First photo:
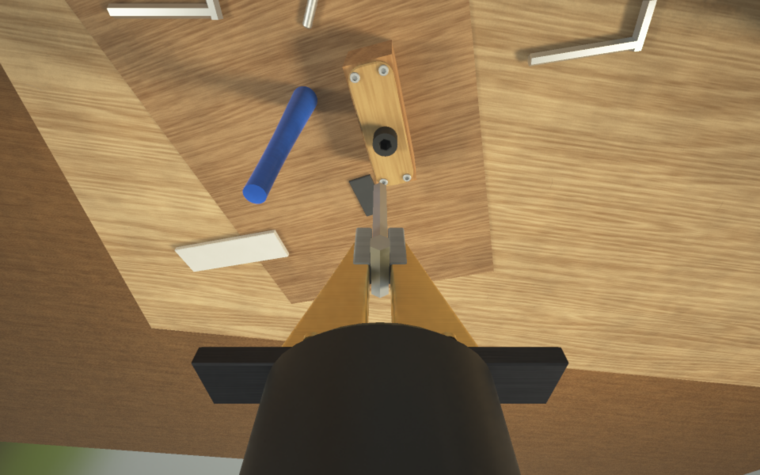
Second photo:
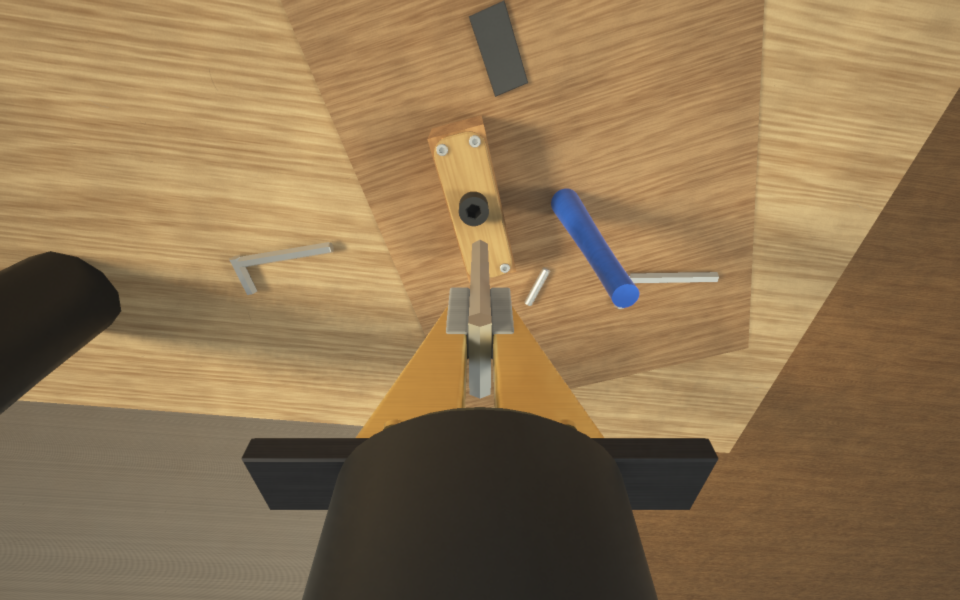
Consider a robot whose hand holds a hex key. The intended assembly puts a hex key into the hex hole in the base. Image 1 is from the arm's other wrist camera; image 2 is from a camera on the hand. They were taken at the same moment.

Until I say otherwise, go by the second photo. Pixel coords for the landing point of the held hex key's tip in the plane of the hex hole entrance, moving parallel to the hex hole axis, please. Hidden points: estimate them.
(477, 211)

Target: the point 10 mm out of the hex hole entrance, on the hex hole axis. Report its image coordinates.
(474, 218)

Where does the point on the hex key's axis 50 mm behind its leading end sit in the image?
(480, 301)

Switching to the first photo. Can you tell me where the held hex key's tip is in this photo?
(379, 187)

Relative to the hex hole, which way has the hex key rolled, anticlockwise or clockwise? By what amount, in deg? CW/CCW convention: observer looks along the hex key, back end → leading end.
clockwise, 14°

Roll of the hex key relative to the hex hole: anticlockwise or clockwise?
clockwise

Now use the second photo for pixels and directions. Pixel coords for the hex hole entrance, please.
(473, 211)

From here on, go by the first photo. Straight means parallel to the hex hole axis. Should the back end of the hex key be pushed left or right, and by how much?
Left, 2°

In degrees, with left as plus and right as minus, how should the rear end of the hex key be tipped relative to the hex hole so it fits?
+2°

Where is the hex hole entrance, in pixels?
(385, 145)

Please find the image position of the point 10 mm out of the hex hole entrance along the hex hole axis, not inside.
(384, 152)

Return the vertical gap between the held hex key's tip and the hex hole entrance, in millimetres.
50.3 mm

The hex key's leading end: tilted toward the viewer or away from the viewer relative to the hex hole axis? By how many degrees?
toward, 1°

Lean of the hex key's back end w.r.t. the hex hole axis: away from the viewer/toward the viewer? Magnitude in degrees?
away, 1°

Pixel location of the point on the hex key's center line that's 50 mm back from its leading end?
(379, 251)

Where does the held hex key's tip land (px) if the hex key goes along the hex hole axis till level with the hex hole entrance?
(382, 145)

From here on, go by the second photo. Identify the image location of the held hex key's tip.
(480, 247)
